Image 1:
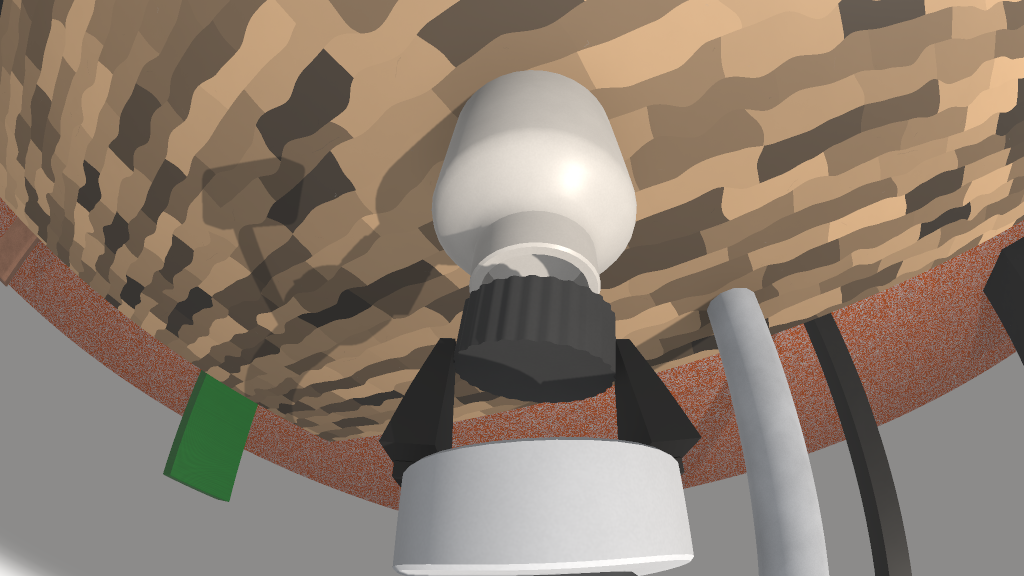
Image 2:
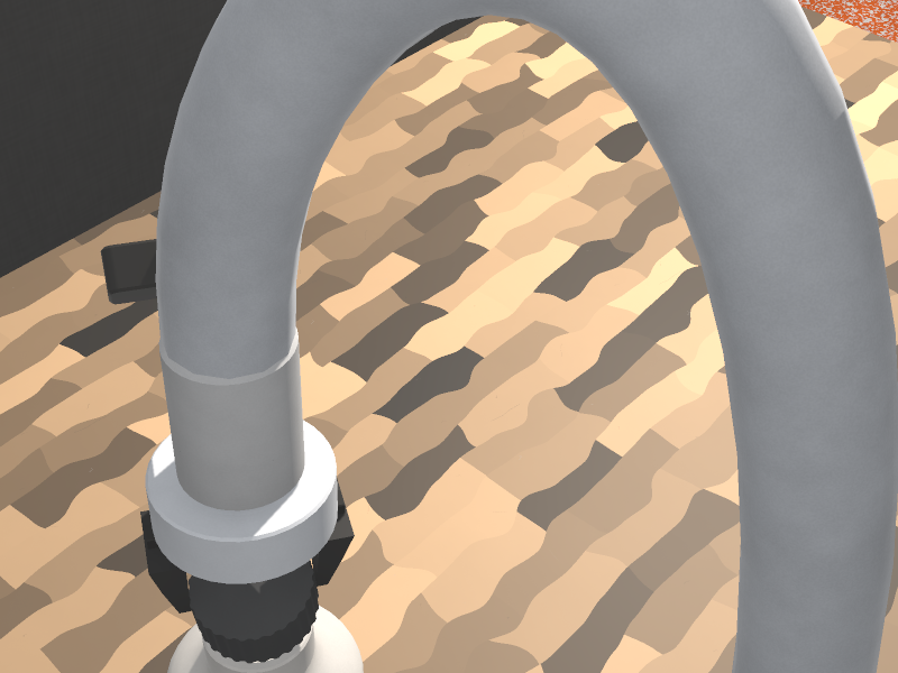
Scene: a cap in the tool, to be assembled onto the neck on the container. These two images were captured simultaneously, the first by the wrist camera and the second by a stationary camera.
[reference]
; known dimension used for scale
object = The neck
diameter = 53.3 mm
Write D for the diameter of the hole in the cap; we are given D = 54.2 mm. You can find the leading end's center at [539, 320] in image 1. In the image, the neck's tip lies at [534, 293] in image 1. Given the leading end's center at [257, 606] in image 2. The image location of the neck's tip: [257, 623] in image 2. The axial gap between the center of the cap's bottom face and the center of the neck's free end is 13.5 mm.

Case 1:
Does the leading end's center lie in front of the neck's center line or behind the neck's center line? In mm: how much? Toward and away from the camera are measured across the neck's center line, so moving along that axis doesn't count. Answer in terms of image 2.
Behind, 0.2 mm
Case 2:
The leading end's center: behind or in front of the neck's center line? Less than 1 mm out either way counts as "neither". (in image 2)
neither
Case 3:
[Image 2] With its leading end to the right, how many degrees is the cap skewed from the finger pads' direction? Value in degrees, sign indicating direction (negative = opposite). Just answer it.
6
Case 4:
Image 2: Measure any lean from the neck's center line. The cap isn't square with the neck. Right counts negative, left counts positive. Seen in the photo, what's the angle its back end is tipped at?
4°
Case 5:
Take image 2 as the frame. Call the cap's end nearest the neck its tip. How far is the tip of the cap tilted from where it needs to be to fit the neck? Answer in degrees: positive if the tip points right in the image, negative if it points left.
+4°
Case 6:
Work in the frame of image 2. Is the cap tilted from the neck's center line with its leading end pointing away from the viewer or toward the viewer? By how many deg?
Away, 8 degrees
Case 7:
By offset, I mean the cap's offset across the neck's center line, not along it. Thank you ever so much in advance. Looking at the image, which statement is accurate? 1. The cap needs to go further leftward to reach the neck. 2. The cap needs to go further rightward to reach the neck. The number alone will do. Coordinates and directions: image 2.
1
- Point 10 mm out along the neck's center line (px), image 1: [535, 313]
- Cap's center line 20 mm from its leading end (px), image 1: [534, 368]
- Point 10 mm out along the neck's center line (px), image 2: [255, 611]
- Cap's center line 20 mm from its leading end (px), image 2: [251, 585]
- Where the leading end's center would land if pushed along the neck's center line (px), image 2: [260, 622]
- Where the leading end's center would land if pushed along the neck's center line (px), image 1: [538, 293]
